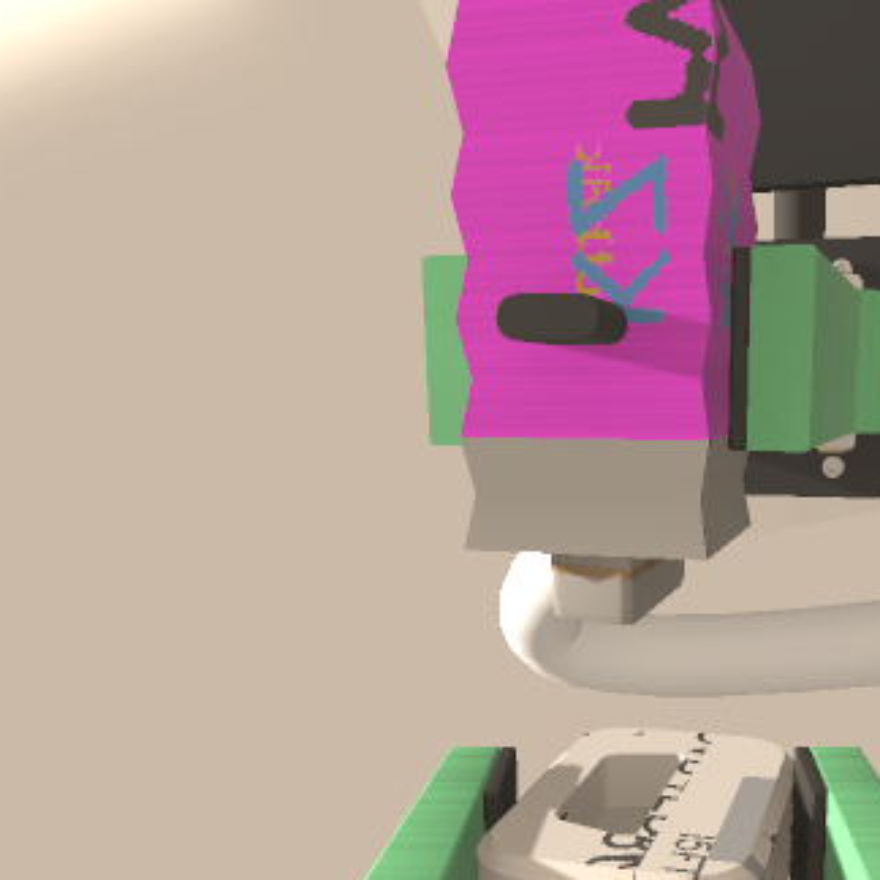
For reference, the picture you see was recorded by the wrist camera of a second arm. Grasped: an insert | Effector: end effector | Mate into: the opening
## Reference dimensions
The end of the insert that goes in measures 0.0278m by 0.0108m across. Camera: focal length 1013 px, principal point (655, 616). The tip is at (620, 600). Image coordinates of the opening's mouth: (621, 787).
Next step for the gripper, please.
It's lined up and straight, so push it straight in.

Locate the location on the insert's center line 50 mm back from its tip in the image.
(618, 174)

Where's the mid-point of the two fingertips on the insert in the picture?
(609, 351)

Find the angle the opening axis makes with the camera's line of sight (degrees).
68°

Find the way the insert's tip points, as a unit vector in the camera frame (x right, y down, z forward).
[0.00, 0.98, 0.22]

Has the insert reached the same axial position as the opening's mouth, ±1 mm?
no

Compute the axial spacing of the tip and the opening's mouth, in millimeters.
25.1 mm

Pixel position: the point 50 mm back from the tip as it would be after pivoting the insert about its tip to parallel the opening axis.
(618, 174)

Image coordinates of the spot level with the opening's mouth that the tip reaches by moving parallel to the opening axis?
(621, 787)
